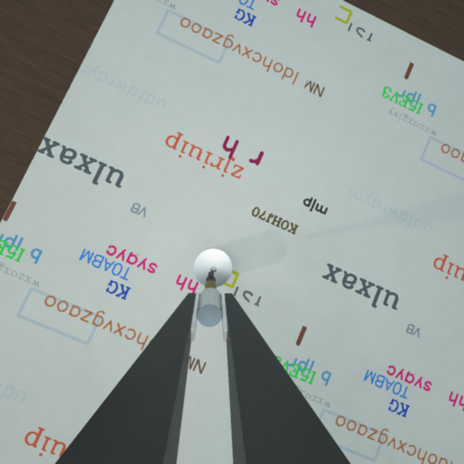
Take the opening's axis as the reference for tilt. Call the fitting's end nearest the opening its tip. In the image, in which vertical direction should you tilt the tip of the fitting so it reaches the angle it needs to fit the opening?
Down
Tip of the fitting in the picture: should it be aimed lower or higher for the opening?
lower
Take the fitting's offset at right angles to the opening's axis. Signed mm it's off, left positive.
1.6 mm
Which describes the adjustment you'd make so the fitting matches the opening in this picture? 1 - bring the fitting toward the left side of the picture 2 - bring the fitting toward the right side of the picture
2
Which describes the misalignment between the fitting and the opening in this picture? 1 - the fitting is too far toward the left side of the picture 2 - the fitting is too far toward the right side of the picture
1
